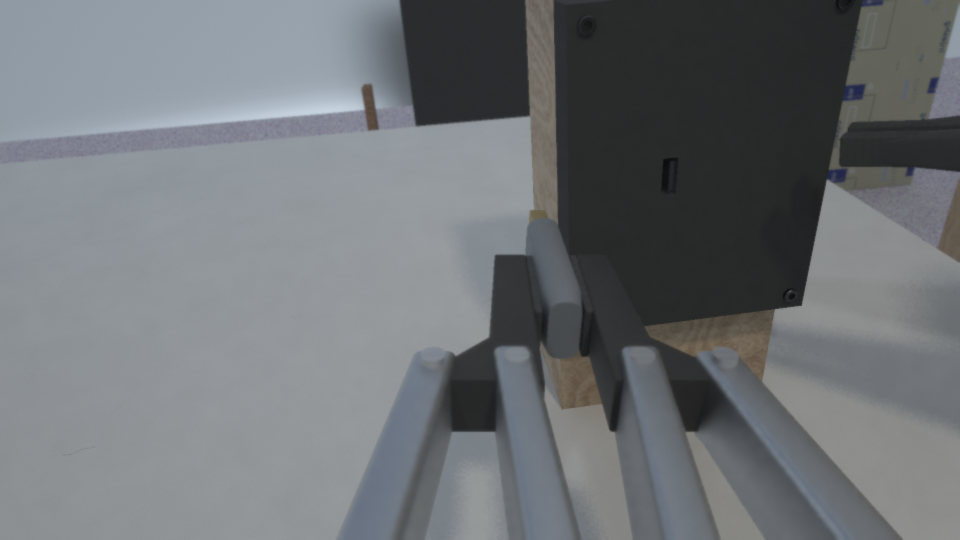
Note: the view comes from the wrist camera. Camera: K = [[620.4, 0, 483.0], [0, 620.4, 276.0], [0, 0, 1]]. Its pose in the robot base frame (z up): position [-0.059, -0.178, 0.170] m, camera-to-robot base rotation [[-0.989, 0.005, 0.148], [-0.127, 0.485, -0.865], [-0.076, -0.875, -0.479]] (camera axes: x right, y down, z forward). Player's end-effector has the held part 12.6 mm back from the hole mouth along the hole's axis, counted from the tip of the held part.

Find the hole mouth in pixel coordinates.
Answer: (669, 177)
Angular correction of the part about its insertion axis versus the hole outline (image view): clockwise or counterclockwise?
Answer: counterclockwise
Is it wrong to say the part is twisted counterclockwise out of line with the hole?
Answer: Yes
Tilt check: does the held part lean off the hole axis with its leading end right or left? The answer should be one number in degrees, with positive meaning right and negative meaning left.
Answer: 4.5
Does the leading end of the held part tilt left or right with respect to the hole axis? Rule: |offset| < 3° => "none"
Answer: Right
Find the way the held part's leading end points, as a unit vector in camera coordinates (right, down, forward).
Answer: [-0.04, -0.48, 0.88]
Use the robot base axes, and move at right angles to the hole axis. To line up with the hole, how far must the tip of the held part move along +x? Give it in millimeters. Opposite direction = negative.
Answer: -43.1
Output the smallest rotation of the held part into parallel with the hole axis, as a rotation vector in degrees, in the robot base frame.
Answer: [0, 0, 5]
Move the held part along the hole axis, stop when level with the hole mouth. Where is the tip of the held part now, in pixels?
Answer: (528, 212)
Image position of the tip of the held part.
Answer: (536, 228)
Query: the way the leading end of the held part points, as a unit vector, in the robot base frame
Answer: [0.16, -0.99, 0.01]
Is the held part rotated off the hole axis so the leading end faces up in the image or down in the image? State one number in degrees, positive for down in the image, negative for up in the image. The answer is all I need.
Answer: -0.6
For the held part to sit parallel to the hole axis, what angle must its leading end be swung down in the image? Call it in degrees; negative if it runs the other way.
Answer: 0.6
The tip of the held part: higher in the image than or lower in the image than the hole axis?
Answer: Lower
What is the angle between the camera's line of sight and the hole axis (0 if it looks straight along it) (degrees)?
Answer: 29.9°
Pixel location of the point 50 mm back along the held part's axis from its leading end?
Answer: (561, 322)
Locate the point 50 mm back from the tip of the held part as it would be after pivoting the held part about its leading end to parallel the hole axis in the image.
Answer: (579, 320)
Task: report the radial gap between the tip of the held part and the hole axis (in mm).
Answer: 44.8 mm
